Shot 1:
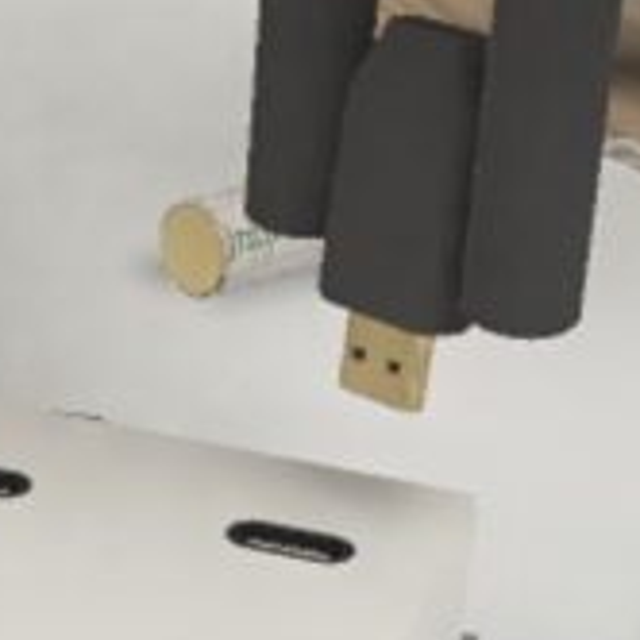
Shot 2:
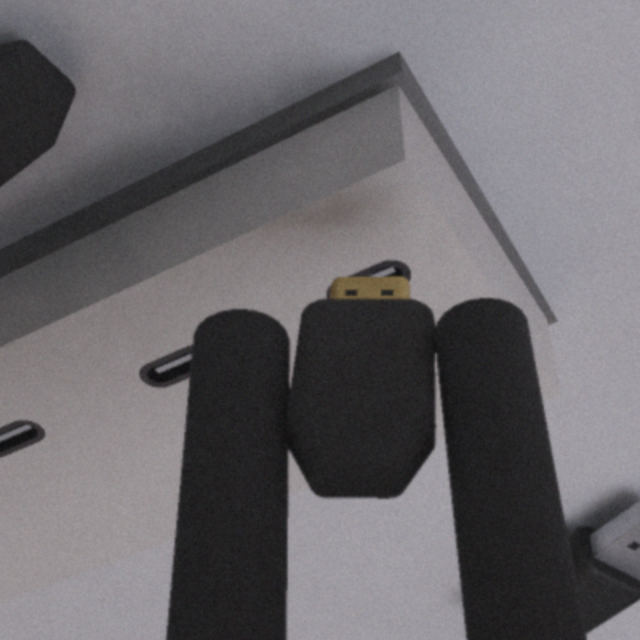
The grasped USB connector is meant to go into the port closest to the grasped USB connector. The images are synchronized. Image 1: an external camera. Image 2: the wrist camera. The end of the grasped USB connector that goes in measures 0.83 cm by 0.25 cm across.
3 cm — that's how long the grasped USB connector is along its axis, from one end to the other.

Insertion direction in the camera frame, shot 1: [-0.06, 0.85, 0.52]
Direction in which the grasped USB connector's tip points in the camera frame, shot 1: [-0.14, 0.93, 0.35]
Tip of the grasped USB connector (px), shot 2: (370, 285)
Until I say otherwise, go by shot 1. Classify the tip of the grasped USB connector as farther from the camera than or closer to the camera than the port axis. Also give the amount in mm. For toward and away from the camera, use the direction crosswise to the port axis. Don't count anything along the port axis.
7.0 mm farther
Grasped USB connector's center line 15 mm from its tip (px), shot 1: (409, 215)
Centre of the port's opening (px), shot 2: (368, 284)
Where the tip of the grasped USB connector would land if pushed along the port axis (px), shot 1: (369, 506)
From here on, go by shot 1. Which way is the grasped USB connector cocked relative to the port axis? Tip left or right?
Left
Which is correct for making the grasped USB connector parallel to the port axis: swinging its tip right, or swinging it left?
Right
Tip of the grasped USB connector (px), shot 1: (379, 399)
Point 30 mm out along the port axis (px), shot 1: (320, 192)
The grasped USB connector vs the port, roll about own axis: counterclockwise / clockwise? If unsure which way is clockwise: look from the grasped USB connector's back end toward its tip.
Clockwise
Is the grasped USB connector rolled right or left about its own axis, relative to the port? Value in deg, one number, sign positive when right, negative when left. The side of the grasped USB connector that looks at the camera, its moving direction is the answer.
-27.6
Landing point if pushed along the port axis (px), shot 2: (367, 224)
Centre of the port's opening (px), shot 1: (290, 542)
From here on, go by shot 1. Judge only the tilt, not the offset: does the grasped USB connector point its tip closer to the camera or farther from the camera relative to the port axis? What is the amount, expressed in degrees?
10.6° closer
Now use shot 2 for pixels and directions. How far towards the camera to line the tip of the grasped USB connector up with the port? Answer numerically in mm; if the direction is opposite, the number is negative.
-9.2
